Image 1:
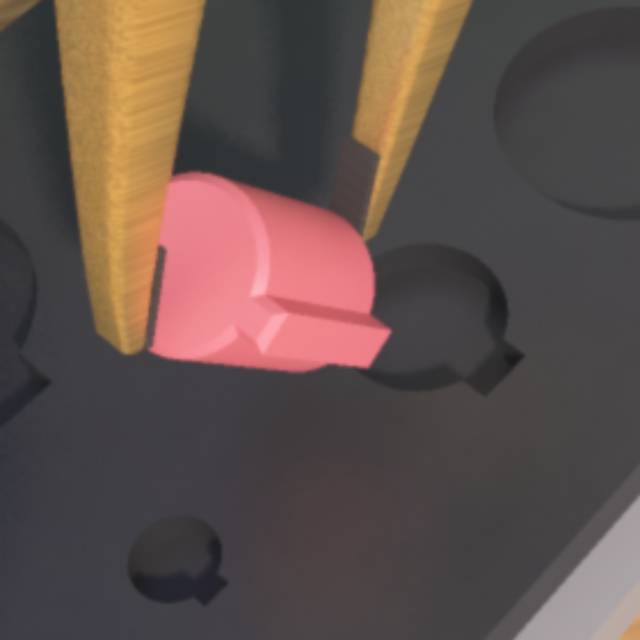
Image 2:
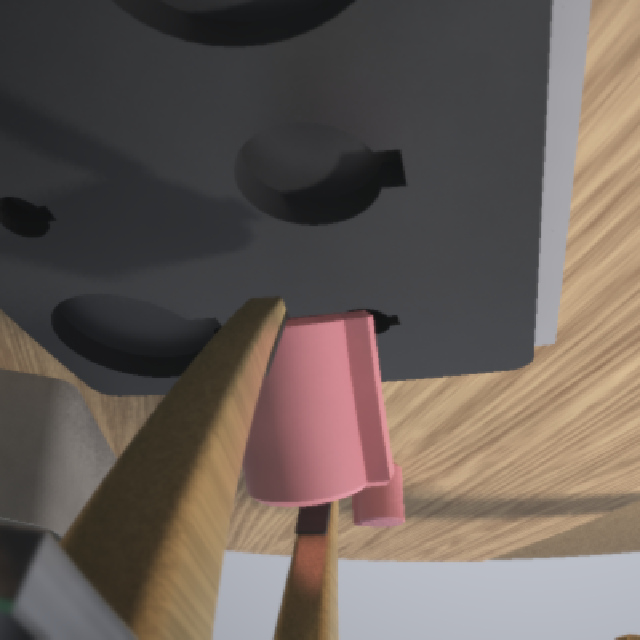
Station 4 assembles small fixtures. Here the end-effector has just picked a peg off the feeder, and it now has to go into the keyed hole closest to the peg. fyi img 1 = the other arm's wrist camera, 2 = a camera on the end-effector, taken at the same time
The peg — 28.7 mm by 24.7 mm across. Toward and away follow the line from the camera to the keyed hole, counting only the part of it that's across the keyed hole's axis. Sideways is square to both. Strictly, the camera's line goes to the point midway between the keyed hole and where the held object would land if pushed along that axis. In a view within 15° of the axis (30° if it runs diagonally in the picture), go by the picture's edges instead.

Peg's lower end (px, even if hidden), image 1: (303, 288)
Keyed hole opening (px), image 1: (421, 315)
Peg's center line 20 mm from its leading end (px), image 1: (233, 274)
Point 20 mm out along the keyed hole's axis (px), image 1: (409, 245)
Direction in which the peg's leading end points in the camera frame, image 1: [0.36, 0.11, 0.93]
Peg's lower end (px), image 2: (285, 319)
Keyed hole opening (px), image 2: (308, 178)
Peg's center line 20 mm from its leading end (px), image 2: (299, 423)
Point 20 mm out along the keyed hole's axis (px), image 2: (298, 268)
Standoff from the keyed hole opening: 20 mm
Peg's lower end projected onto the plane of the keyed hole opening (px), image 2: (293, 233)
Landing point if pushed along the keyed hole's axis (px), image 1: (321, 356)

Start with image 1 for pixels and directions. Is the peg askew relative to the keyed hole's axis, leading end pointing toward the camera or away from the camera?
Away

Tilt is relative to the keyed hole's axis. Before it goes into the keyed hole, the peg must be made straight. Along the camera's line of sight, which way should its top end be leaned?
Away from the camera

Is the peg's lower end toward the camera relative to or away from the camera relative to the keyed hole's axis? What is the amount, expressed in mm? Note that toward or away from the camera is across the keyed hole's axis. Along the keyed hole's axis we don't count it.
Toward, 4 mm

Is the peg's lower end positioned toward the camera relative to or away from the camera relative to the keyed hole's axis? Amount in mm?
Toward, 4 mm

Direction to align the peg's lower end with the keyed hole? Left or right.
Right

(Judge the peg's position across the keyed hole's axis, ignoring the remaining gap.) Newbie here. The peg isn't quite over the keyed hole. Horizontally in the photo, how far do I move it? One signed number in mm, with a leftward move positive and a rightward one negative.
-17 mm

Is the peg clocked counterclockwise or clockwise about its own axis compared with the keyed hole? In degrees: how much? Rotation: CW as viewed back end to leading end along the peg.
Clockwise, 1°

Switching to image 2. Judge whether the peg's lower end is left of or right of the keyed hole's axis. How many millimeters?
Left, 1 mm

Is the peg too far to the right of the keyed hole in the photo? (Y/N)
N
